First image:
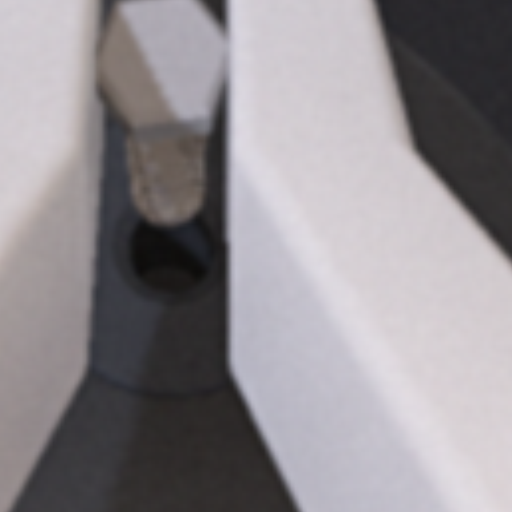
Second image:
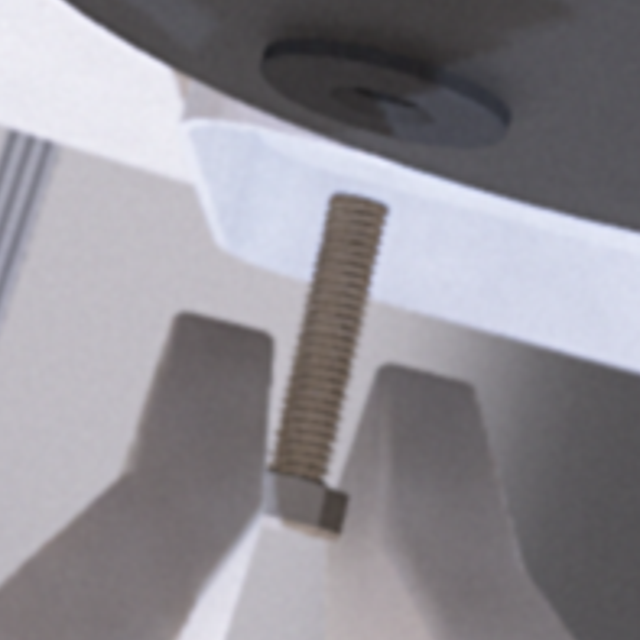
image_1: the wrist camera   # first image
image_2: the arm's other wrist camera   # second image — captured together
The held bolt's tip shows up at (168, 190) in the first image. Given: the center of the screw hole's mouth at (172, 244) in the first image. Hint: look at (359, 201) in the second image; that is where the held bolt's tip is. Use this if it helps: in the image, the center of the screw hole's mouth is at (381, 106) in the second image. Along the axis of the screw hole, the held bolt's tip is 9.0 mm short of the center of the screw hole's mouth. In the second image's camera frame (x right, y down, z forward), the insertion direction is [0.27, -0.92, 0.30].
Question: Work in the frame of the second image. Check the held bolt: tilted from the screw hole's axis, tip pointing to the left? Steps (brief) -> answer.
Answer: Tip at (359, 201)
30 mm back along its center line: (284, 529)
If it were straight, that would be at (270, 525)
The difference has a component of 14.9 px to the right
At about 11.43 px/mm, that's 14.9 / 11.43 = 1.3 mm
Its tail end leans asin(1.3 / 30) = 2° that way, so its tip points to the left
Final answer: Yes
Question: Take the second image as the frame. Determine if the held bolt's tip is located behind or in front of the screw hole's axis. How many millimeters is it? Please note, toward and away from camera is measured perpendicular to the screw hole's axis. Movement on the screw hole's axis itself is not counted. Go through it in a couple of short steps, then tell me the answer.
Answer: The second image: tip at (359, 201), screw hole at (381, 106)
The first image: tip at (168, 190), screw hole at (172, 244)
Let g be the gap along the axis, d the offset away from the second image's camera, and s the offset to the right in the second image
s ≈ 0.4 mm
In the second image it looks 9.1 mm out along the axis: 0.97 g + 0.24 d = 9.1
In the first image it looks 4.1 mm out along the axis: 0.31 g + 0.93 d - 0.19 s = 4.1
Solving: g = 9.0 mm, d = 1.5 mm
Final answer: Behind, 1.5 mm
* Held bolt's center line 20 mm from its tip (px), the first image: (164, 103)
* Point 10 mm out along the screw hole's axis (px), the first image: (175, 204)
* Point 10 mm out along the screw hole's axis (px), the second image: (353, 207)
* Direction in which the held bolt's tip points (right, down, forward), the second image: [0.22, -0.92, 0.32]
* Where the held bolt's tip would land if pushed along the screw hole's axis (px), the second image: (384, 111)
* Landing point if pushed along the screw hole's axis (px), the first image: (165, 226)
